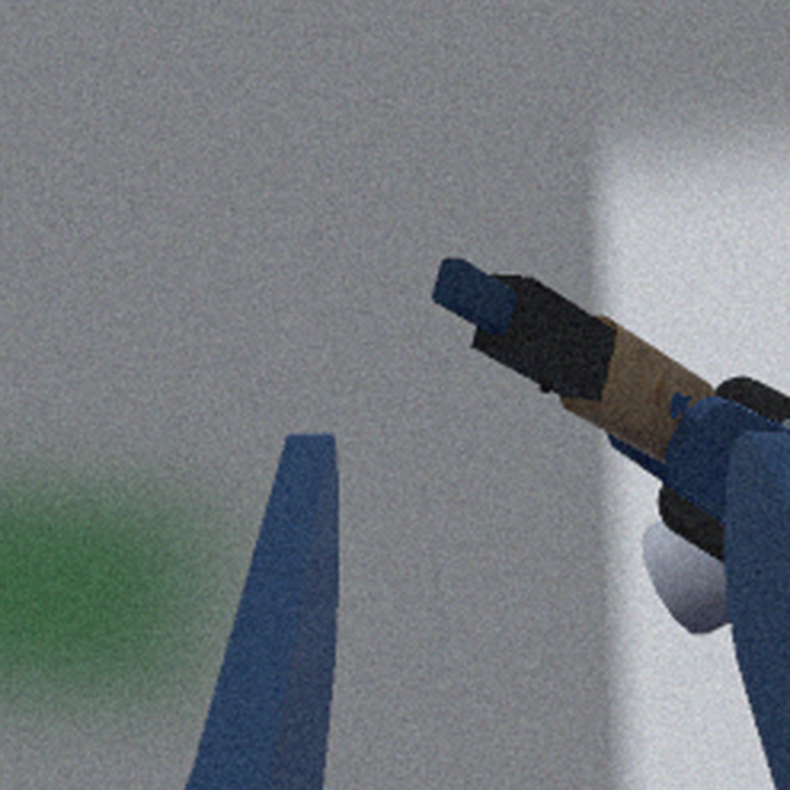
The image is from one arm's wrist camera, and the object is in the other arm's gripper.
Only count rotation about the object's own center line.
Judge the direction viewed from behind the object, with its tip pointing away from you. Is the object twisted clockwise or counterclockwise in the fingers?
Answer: Clockwise
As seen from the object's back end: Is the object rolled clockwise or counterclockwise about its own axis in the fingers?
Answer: Clockwise
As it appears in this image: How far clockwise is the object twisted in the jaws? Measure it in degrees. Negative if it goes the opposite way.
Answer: -18
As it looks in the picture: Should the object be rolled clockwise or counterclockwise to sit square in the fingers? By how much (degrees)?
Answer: Clockwise, 18 degrees
